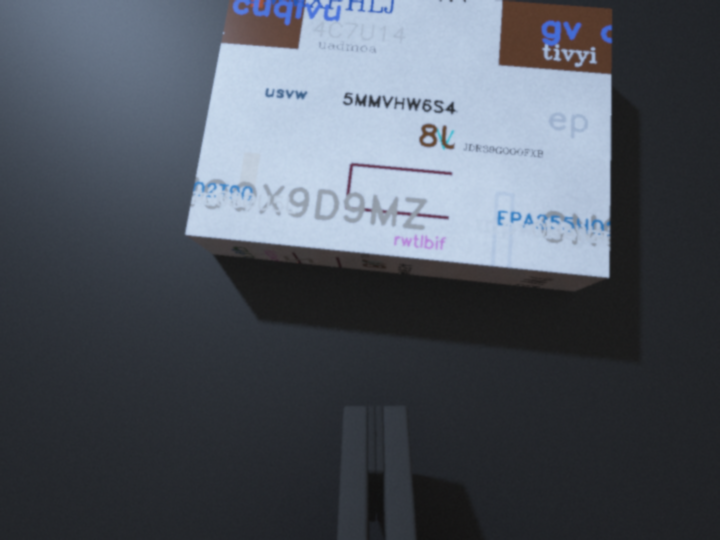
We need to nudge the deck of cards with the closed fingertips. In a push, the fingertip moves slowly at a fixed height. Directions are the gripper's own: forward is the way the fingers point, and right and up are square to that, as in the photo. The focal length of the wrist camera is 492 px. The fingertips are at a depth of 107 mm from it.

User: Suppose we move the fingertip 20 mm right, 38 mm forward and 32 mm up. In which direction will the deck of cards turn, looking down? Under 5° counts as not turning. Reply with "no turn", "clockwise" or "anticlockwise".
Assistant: anticlockwise
